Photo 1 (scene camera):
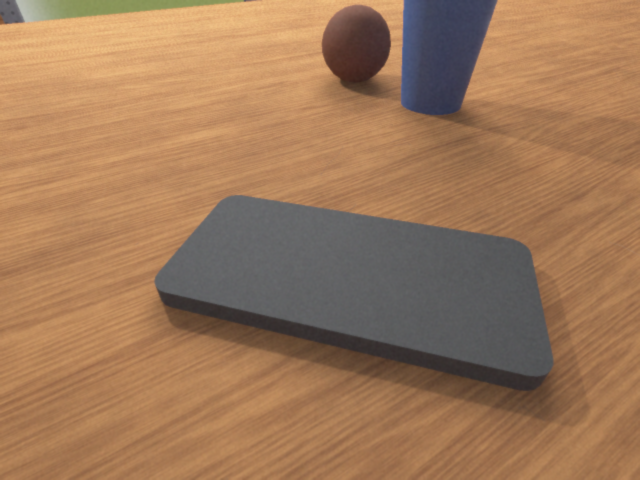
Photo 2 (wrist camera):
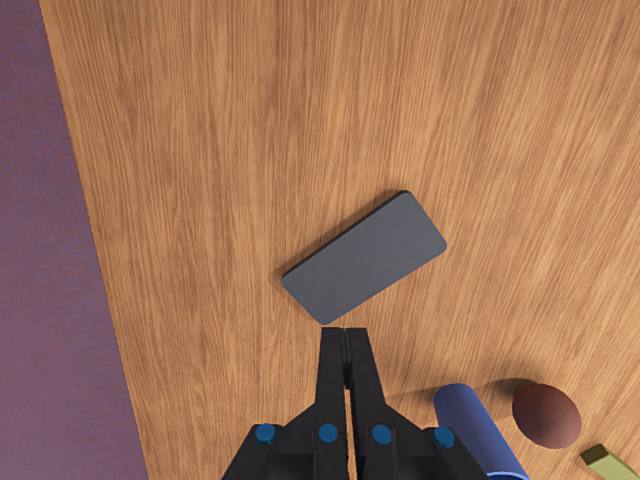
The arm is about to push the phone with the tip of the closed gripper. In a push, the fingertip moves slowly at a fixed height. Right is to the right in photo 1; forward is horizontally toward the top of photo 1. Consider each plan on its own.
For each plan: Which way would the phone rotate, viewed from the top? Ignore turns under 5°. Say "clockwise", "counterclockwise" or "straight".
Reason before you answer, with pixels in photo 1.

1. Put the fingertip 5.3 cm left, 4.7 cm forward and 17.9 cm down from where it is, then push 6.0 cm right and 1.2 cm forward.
Center of mass: (348, 270)
Path: (109, 301) to (272, 278)
Looking along the push, its line passes 0.1 cm left of the center of mass.
That leaves almost no lever to turn it.
Answer: straight

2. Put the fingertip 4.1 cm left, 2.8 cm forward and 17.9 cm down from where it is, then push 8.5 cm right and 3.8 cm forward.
Center of mass: (348, 270)
Path: (121, 343) to (361, 265)
The line of the push goes through the center of mass.
The fingertip meets that side 50° from head-on, so it slides along it, and the force ends up left of the center of mass.
That turns it clockwise.
Answer: clockwise

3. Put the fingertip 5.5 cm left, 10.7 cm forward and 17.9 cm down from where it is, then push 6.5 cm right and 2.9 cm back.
Center of mass: (348, 270)
Path: (157, 209) to (282, 247)
Looking along the push, its line passes 0.2 cm left of the center of mass.
That leaves almost no lever to turn it.
Answer: straight

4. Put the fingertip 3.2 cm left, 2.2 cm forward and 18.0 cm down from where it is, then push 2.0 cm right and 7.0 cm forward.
Center of mass: (348, 270)
Path: (141, 359) to (237, 228)
Looking along the push, its line passes 5.6 cm left of the center of mass.
Pushing on the left turns it clockwise.
Answer: clockwise

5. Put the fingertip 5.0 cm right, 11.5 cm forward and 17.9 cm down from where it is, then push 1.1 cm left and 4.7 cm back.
Center of mass: (348, 270)
Path: (365, 200) to (350, 264)
The line of the push goes through the center of mass.
That leaves almost no lever to turn it.
Answer: straight

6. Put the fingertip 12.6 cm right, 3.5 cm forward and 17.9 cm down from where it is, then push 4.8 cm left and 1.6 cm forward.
Center of mass: (348, 270)
Path: (601, 326) to (452, 292)
Looking along the push, its line passes 0.1 cm right of the center of mass.
That leaves almost no lever to turn it.
Answer: straight
